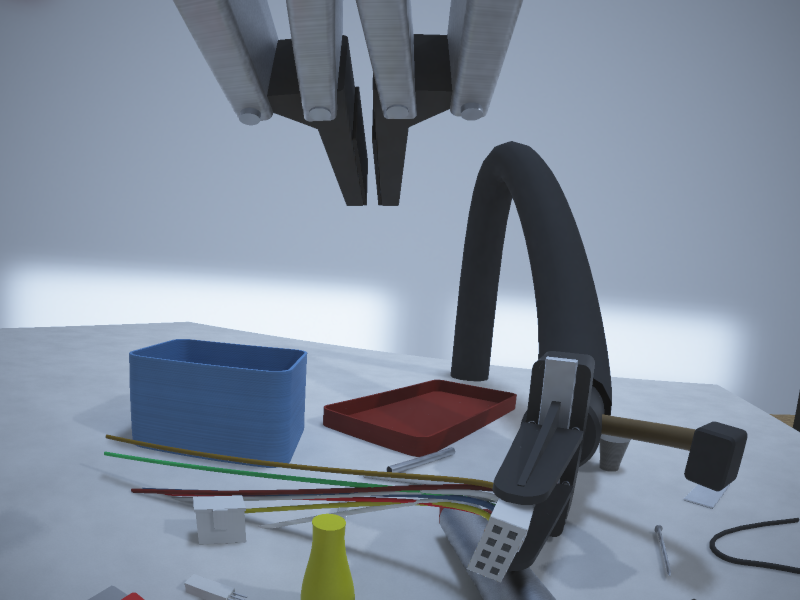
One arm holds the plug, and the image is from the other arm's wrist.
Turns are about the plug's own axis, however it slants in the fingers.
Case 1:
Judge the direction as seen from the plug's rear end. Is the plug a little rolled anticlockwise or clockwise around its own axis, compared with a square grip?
Anticlockwise
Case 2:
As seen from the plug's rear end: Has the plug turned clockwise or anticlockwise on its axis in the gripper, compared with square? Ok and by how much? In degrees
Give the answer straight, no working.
12.1 deg anticlockwise
